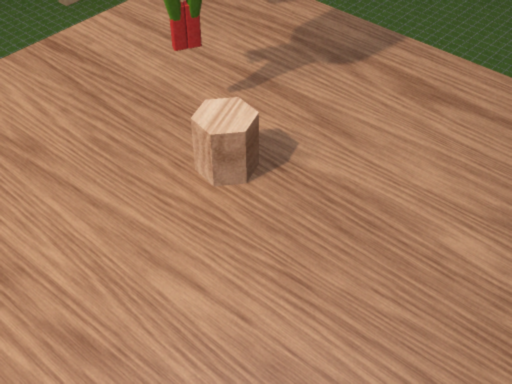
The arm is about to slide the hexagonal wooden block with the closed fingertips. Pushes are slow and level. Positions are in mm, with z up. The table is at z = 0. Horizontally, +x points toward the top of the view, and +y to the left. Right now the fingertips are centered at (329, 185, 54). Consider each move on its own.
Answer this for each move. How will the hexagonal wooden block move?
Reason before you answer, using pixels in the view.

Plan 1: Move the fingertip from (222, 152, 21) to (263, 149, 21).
Center of mass: (226, 141)
Path: (234, 188) to (239, 145)
Looking along the push, its line passes 9 mm right of the center of mass.
Pushing on the right turns it counterclockwise.
Answer: It slides, and turns counterclockwise by about 15° (seen from above).

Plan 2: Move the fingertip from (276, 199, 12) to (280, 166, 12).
Center of mass: (226, 141)
Path: (165, 143) to (216, 139)
Looking along the push, its line passes 15 mm left of the center of mass.
Pushing on the left turns it clockwise.
Answer: It slides, and turns clockwise by about 35° (seen from above).
